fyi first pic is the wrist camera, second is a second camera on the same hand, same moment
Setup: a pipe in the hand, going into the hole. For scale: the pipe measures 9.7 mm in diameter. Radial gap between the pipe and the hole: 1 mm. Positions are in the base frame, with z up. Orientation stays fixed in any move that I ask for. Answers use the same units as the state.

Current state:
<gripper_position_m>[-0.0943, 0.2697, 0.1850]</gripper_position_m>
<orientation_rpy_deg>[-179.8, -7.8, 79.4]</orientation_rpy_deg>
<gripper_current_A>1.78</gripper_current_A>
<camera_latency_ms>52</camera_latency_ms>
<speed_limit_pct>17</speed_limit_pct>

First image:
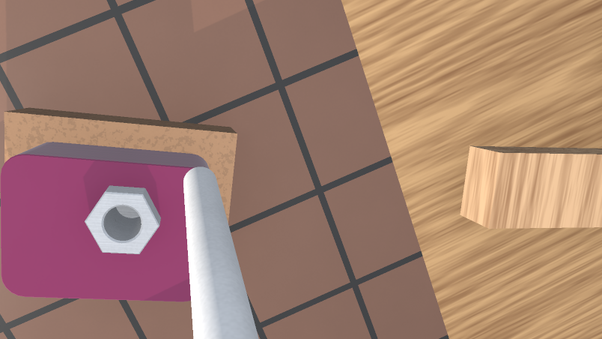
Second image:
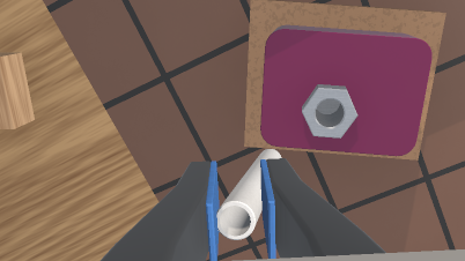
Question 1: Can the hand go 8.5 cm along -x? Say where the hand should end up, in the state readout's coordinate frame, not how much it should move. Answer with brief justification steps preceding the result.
Now at [-0.0943, 0.2697, 0.1850]
Move by [-0.0850, 0.0000, 0.0000]
x: -0.0943 - 0.0850 = -0.1793
y: 0.2697 + 0.0000 = 0.2697
z: 0.1850 + 0.0000 = 0.1850
So: [-0.1793, 0.2697, 0.1850]
